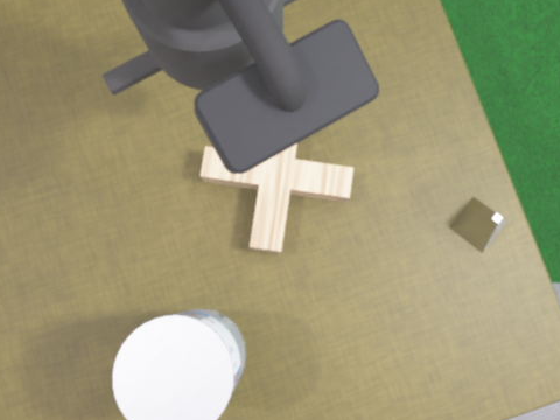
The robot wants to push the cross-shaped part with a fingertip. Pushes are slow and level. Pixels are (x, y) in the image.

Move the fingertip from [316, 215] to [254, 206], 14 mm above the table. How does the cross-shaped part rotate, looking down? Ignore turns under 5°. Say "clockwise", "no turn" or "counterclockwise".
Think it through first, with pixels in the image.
In the image, it goes mostly left.
The center of mass is at [277, 174].
The push's line passes below the center of mass.
Pushing left, below the center of mass, turns it clockwise.
Answer: clockwise
